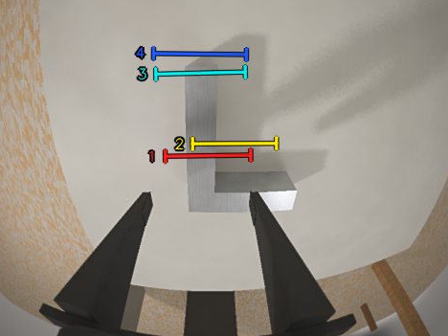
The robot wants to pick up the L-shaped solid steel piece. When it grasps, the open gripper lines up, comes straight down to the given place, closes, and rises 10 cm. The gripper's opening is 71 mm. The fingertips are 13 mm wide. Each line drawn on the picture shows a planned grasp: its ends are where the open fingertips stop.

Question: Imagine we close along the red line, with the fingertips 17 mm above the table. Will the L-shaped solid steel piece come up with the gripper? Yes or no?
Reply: Yes
